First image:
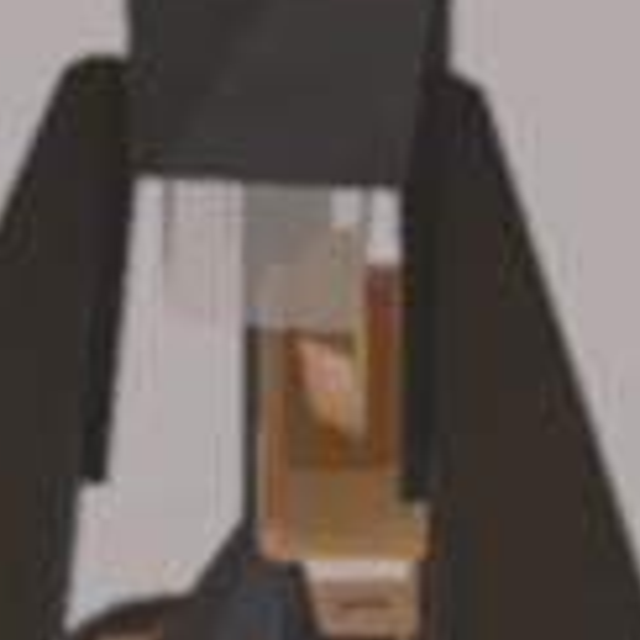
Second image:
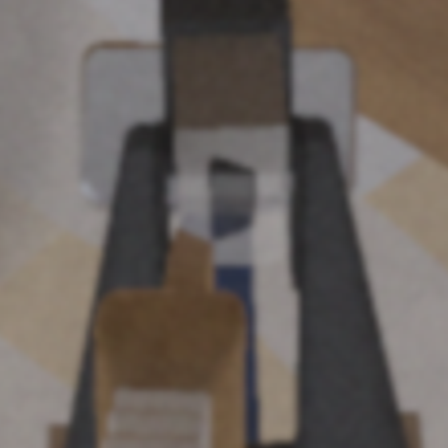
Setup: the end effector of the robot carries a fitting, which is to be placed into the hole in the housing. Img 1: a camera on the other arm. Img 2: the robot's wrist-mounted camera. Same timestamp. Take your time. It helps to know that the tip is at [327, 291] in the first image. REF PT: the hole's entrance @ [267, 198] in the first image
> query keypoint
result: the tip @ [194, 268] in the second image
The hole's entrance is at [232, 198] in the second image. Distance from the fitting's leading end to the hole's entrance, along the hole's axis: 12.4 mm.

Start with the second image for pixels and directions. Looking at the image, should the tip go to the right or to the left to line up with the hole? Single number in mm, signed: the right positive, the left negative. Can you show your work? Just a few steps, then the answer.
Tip at [194, 268], hole at [232, 198]
Gap along the axis ≈ 12.4 mm
Pushed straight in, it lands at [192, 198]
Its miss has a component of 40.4 px to the left
Scale that way ≈ 9.76 px/mm
Offset = 40.4 / 9.76 = 4.1 mm
=> 4.1
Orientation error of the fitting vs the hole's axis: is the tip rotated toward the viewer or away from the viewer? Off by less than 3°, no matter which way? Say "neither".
Away
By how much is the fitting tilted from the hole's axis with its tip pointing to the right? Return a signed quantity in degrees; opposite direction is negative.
5
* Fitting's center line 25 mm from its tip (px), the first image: [343, 401]
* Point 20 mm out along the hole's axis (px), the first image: [260, 341]
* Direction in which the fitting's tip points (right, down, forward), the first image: [-0.08, -0.51, -0.86]
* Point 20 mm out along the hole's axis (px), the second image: [239, 314]
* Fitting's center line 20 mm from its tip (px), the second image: [177, 371]
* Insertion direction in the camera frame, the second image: [0.00, -0.62, 0.79]
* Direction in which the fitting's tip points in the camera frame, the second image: [0.09, -0.50, 0.86]
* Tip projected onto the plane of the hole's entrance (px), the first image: [336, 199]
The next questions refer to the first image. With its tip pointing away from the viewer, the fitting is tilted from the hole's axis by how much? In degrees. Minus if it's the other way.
-8
